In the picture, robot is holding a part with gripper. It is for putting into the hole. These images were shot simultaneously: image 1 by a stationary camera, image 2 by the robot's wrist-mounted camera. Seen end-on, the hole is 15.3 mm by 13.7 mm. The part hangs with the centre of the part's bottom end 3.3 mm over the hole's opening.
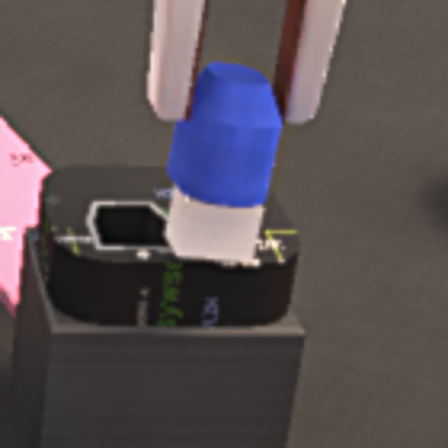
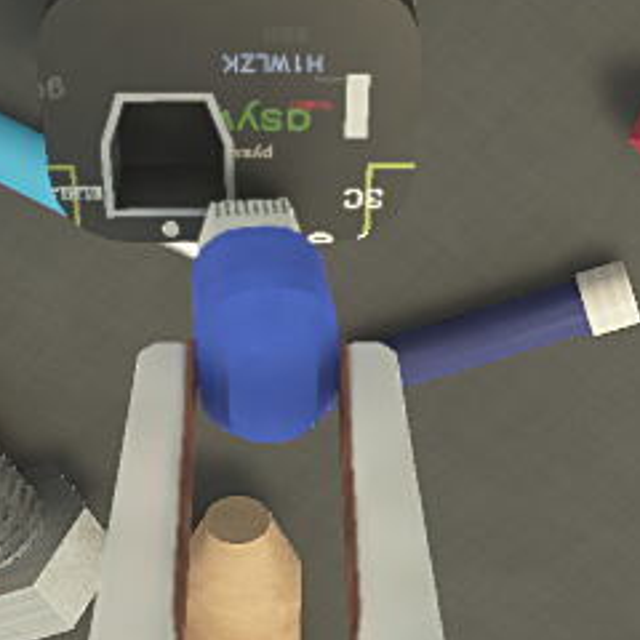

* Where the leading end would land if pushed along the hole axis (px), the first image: [201, 260]
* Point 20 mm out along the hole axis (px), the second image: [156, 255]
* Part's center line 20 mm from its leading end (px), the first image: [225, 132]
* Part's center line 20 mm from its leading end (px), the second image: [264, 342]

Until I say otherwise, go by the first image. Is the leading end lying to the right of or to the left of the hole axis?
Right

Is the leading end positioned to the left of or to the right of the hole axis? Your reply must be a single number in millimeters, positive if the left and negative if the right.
-12.5

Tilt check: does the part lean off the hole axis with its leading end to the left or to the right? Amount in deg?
3.3 degrees left

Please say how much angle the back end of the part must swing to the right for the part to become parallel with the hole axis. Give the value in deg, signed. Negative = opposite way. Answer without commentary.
-3.3

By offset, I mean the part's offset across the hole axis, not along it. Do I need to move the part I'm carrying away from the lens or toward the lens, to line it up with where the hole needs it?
I need to move it away from the lens.

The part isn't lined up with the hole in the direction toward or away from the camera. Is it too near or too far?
Too near
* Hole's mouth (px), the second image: [167, 156]

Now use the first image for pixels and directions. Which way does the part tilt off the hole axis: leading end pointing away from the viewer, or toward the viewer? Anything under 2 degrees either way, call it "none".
Toward

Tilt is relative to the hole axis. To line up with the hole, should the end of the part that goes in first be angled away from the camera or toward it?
away
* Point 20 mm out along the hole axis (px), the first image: [144, 123]
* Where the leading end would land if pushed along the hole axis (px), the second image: [250, 236]
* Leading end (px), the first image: [203, 243]
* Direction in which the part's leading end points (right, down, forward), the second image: [-0.09, -0.59, 0.81]
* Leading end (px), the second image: [250, 252]
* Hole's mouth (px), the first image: [132, 225]

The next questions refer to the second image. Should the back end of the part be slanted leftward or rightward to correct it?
It should be slanted leftward.
